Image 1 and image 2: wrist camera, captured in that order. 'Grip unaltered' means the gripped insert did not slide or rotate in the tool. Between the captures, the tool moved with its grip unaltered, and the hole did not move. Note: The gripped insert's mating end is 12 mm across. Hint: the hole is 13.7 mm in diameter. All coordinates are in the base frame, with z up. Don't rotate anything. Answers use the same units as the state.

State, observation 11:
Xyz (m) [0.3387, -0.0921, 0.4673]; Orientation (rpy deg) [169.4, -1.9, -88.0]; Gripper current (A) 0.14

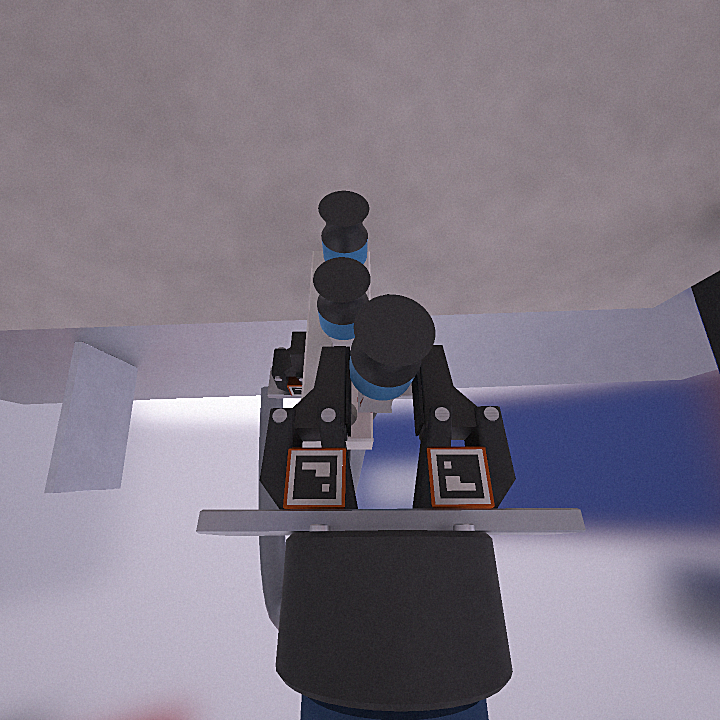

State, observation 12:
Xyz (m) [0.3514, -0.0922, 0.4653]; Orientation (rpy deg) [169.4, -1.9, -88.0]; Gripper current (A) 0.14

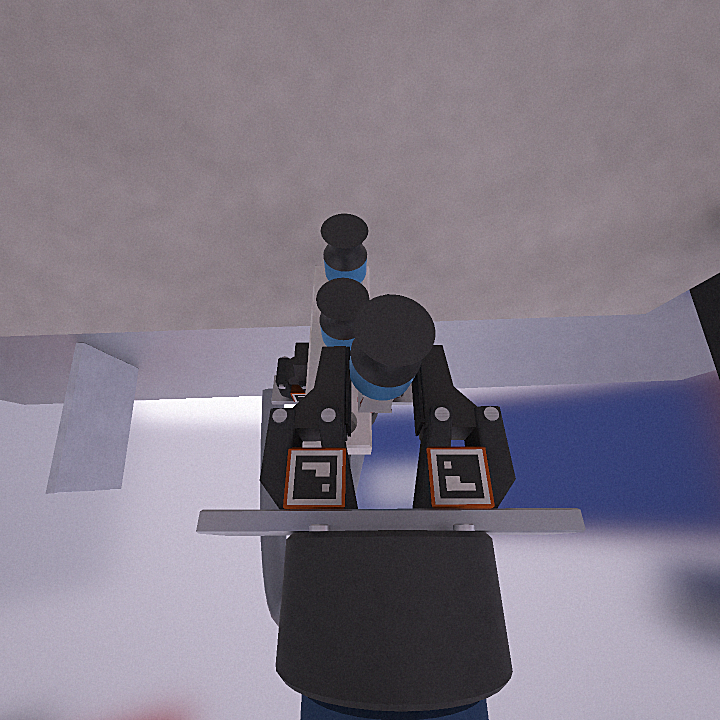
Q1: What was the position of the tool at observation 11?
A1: [0.3387, -0.0921, 0.4673]
